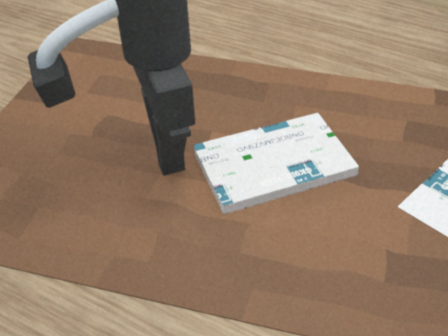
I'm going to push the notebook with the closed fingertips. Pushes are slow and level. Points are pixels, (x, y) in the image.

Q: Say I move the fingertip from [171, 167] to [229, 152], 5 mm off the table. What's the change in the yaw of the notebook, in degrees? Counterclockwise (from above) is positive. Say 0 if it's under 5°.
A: -9
